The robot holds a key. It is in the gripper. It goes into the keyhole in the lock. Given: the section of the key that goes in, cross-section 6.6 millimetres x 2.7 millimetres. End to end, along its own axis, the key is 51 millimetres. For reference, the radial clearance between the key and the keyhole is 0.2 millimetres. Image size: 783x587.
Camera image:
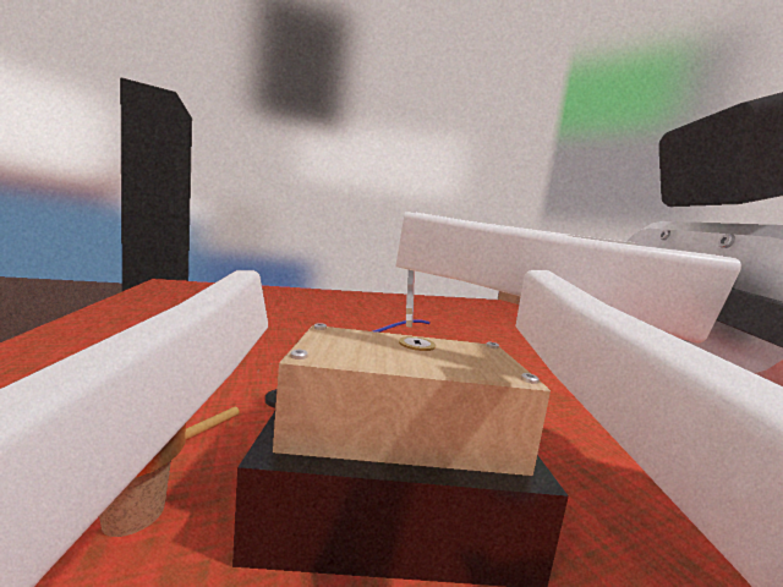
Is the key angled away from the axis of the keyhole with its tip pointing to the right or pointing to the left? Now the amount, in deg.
Right, 5°

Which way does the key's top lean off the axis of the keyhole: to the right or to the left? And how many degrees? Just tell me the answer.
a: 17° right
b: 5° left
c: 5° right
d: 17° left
b

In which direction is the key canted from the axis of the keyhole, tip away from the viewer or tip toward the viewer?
Toward

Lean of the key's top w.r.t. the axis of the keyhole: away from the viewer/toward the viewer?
Away

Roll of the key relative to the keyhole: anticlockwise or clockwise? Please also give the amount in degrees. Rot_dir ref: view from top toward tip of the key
Can't tell exactly from this view: probably between 26° clockwise and 15° anticlockwise. A closer look or another angle would help.

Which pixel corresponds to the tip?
x=409, y=326

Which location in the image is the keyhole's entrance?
x=417, y=342

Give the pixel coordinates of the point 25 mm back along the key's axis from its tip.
x=411, y=274

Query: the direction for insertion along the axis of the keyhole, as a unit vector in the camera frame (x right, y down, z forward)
[-0.12, 0.98, 0.15]

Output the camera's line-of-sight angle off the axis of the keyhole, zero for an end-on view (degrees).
73°

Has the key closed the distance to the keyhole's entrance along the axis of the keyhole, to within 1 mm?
No

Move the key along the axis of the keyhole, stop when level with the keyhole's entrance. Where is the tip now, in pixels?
x=407, y=341
